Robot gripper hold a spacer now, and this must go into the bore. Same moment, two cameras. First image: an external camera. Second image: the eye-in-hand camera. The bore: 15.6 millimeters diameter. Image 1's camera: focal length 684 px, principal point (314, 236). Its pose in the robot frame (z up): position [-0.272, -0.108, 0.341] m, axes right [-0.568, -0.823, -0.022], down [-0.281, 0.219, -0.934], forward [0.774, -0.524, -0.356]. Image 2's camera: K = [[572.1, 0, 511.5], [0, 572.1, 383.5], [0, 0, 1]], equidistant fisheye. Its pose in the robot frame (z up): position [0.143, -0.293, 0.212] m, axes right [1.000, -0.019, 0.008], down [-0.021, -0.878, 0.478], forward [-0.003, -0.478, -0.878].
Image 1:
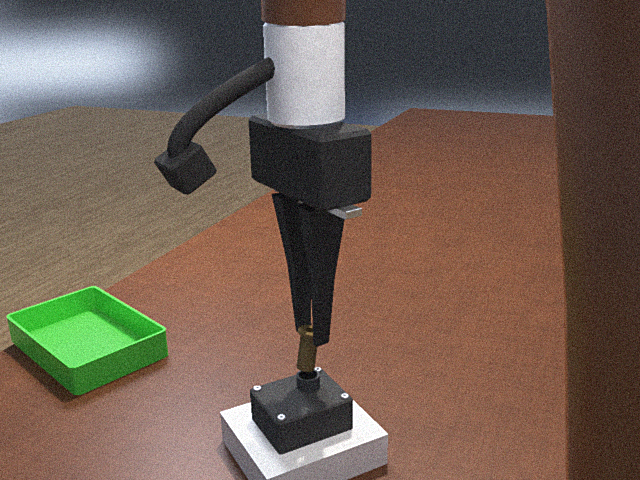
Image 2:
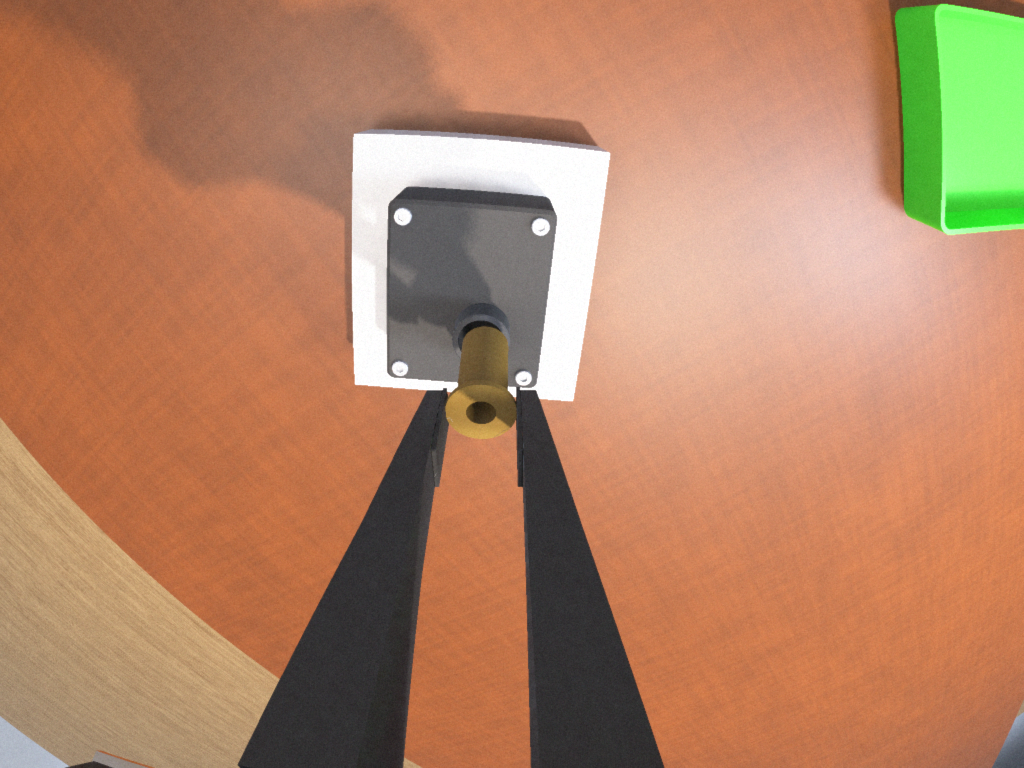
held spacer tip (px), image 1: (305, 367)
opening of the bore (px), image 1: (308, 374)
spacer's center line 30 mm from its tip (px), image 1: (309, 333)
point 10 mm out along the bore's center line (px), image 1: (307, 363)
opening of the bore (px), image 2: (480, 341)
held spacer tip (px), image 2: (485, 345)
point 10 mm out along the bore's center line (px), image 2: (479, 354)
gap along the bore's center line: 6 mm
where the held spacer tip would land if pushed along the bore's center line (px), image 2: (485, 338)
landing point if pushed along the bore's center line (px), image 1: (305, 373)

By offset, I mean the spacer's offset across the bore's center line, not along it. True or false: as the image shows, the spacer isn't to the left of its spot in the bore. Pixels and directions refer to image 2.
True

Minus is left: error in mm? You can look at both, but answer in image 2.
2 mm

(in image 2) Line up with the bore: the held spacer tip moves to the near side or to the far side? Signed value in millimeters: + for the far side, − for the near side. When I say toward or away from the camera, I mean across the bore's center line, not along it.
1

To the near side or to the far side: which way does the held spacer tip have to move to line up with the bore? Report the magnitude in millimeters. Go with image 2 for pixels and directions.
far side, 1 mm

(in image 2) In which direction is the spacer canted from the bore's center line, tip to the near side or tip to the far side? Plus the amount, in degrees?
near side, 10 deg

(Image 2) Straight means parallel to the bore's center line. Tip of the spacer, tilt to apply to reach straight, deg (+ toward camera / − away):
-10°

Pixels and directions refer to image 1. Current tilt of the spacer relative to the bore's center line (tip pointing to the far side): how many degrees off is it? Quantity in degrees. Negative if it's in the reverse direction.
-5

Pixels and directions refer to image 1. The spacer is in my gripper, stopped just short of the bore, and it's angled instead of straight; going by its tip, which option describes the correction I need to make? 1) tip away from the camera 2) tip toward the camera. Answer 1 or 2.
1
